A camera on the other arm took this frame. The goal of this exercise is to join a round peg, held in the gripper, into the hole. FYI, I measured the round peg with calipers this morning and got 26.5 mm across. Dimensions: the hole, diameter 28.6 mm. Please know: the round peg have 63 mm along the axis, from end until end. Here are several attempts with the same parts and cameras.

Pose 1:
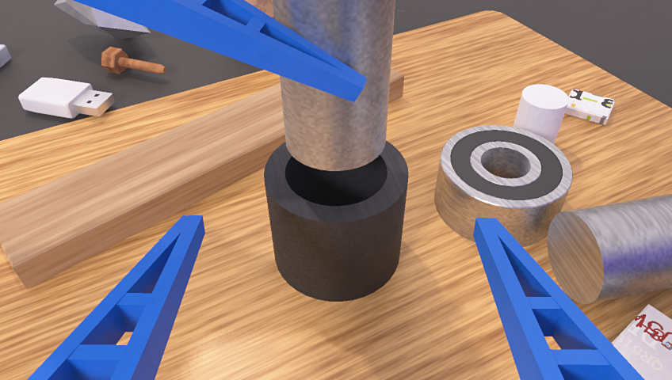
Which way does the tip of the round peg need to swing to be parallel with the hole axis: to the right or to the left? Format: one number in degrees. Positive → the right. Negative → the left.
0

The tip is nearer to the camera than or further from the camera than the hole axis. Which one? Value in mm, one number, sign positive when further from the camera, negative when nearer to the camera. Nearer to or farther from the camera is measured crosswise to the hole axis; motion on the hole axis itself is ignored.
0.0
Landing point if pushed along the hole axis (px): [336, 170]

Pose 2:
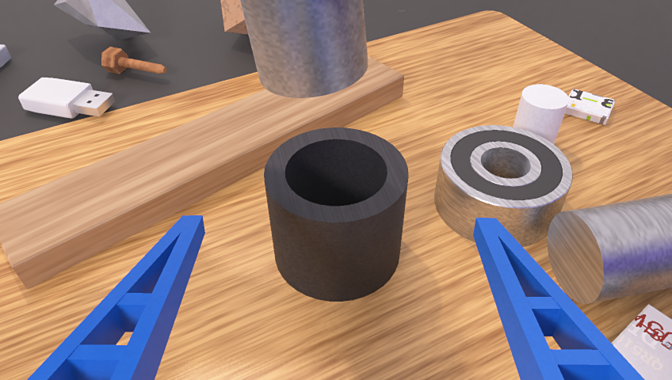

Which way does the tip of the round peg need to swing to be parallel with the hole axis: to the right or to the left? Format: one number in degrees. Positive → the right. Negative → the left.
-6

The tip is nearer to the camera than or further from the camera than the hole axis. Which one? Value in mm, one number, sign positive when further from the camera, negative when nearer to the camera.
1.5
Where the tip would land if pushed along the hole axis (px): [317, 167]

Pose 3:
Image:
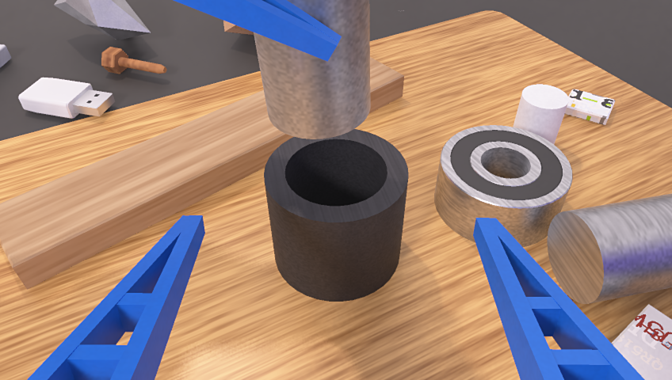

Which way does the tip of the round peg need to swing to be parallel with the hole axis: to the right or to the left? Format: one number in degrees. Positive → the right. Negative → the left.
-3

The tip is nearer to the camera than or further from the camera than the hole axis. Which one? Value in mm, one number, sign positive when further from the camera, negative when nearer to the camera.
2.6
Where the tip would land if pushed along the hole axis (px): [321, 164]

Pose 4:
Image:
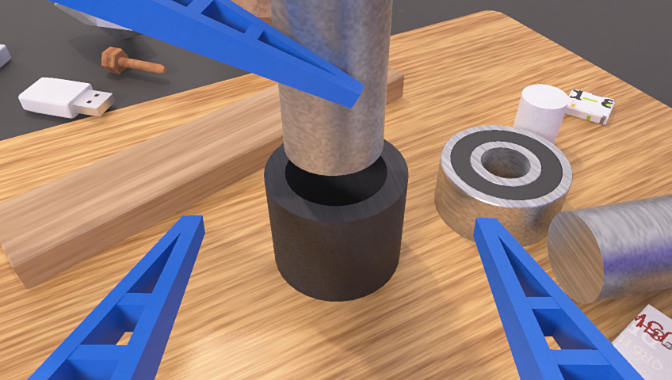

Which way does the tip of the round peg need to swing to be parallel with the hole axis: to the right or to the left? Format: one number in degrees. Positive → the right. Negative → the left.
0

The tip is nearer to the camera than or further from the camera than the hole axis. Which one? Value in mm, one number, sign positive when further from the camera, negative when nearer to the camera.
0.1
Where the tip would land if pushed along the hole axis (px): [334, 169]

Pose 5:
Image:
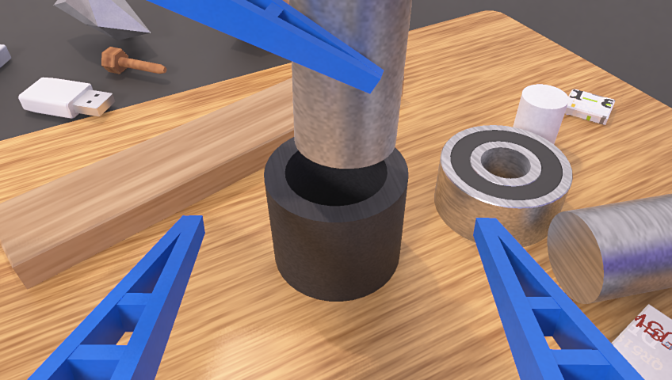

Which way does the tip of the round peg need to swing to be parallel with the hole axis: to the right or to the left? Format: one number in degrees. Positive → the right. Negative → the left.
2

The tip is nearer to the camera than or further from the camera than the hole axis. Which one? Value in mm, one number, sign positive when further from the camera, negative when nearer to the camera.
-1.7
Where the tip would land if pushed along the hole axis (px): [345, 174]

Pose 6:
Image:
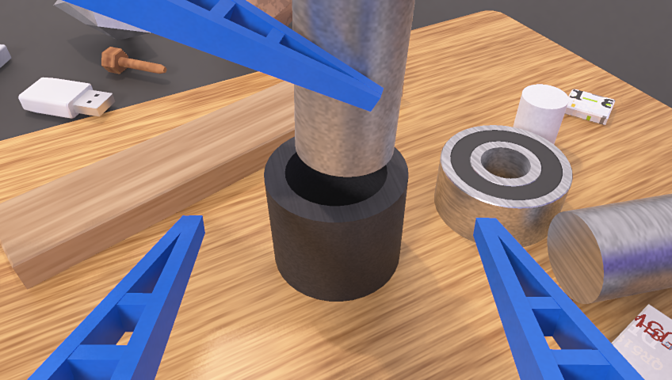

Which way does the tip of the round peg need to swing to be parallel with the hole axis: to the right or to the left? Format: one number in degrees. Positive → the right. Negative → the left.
3

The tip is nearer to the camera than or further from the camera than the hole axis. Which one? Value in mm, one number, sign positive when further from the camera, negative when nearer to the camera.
0.1
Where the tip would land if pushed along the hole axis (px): [344, 169]

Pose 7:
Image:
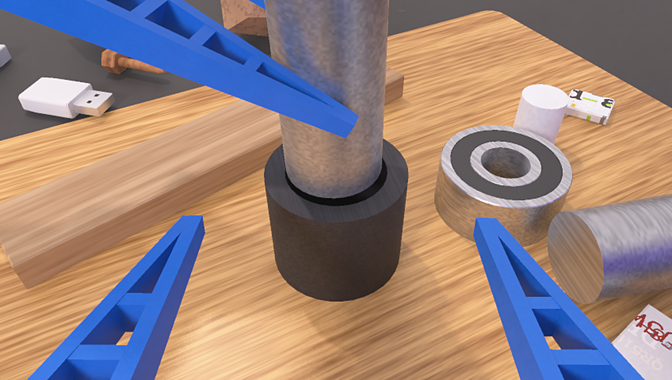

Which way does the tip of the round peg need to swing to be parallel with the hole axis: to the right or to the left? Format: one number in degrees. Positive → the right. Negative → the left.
-1

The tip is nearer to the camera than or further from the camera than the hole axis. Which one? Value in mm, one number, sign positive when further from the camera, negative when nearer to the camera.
0.1
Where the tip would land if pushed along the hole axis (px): [333, 169]

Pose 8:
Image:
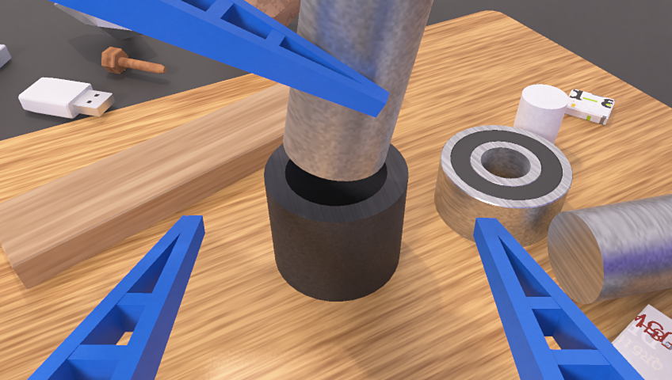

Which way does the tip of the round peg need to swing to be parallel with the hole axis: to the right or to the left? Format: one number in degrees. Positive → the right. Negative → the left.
10

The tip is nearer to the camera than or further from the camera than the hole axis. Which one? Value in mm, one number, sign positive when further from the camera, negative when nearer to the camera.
-5.7
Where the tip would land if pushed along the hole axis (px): [335, 183]
